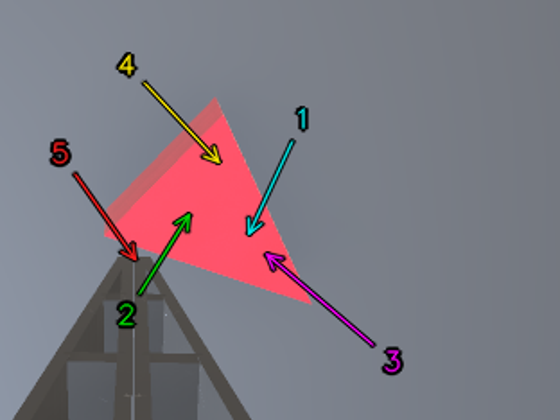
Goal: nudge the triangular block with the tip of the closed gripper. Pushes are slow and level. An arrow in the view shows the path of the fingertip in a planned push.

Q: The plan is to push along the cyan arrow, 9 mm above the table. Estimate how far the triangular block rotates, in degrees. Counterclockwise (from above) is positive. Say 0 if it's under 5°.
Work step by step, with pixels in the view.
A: The push goes from (292, 141) to (249, 233).
In the view, it goes mostly down.
The center of mass is at (210, 208).
The push's line passes right of the center of mass.
Pushing down, right of the center of mass, turns it clockwise.
Answer: -28
